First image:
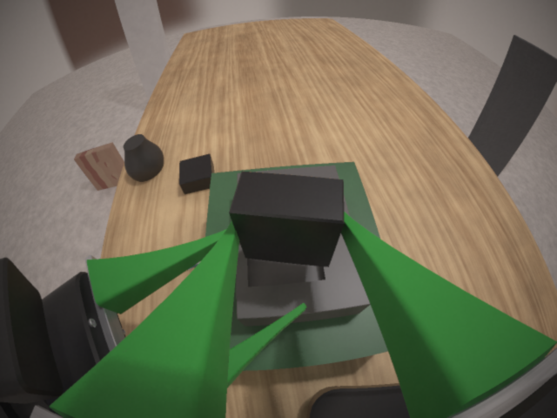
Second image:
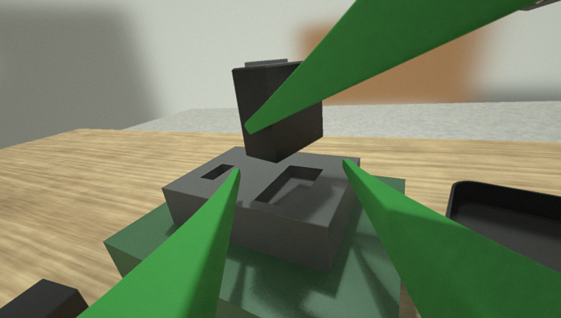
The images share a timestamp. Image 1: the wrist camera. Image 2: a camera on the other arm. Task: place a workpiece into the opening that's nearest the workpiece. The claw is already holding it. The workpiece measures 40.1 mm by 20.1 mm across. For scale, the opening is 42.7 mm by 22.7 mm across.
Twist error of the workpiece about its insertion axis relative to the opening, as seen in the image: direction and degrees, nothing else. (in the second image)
clockwise 13°
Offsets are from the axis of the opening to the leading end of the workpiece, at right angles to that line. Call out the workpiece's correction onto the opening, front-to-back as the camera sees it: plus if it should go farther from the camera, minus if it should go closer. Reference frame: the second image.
-3 mm
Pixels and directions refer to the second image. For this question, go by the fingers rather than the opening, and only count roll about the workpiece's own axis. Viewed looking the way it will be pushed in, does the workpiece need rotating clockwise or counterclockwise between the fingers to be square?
counterclockwise
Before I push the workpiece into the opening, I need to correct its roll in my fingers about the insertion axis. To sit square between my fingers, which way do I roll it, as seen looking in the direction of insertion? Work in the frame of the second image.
Counterclockwise
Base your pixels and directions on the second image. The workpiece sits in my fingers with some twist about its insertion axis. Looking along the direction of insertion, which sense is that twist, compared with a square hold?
Clockwise
